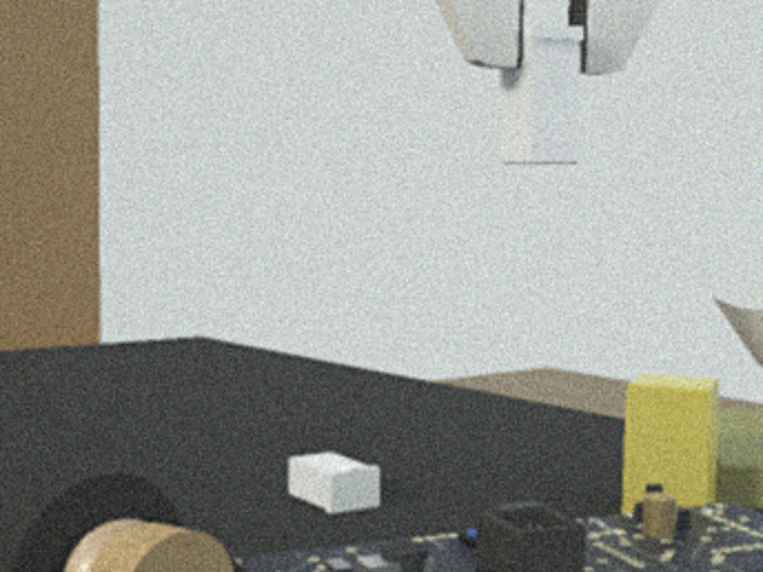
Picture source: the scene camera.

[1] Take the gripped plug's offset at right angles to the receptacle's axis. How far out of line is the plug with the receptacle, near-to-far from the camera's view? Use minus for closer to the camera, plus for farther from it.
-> -4.3 mm
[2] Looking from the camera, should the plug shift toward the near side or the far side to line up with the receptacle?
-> Far side
